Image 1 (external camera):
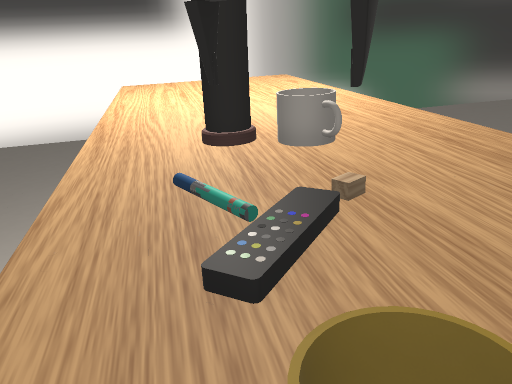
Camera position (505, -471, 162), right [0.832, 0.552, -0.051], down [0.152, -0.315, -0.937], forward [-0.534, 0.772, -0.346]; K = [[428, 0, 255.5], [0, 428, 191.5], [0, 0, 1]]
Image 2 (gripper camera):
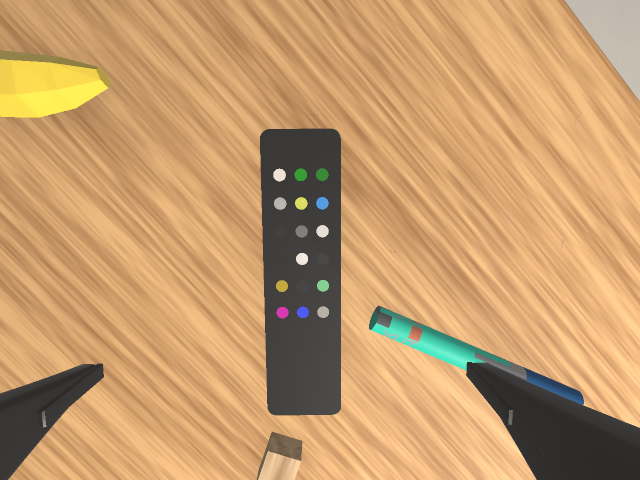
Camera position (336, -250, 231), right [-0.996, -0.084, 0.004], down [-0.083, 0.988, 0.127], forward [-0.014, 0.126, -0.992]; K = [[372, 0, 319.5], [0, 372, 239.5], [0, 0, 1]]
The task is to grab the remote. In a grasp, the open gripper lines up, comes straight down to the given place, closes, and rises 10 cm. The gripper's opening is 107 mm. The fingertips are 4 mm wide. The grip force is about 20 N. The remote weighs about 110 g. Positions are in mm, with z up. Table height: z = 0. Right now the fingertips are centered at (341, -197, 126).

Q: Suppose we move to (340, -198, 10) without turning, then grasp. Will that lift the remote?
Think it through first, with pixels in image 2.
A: Open fingertips: (215, 277) and (392, 277)
Their height above the table: 10 mm
Way in: clear.
The fingers overlap it by 9 mm from their tips.
Width at the pads: 44 mm
Once gripped, the pads press on it head-on.
Weight: about 110 g
Center of mass: (303, 275), 2 mm horizontally from the middle of where it's gripped
The pads can hold that.
Answer: Yes.
